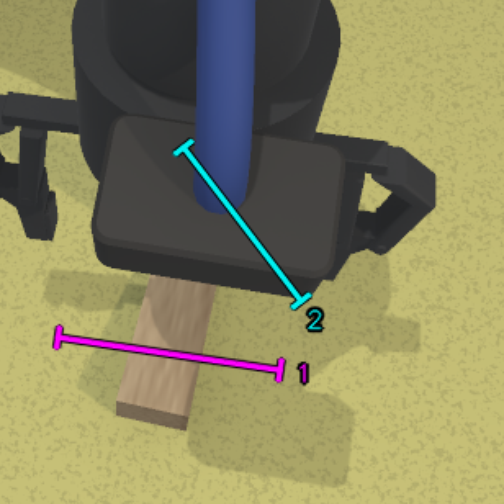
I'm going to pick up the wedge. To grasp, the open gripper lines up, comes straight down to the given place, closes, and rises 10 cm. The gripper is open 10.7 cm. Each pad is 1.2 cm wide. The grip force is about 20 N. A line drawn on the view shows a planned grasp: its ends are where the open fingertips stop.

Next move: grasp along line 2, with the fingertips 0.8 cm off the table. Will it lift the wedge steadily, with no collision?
No
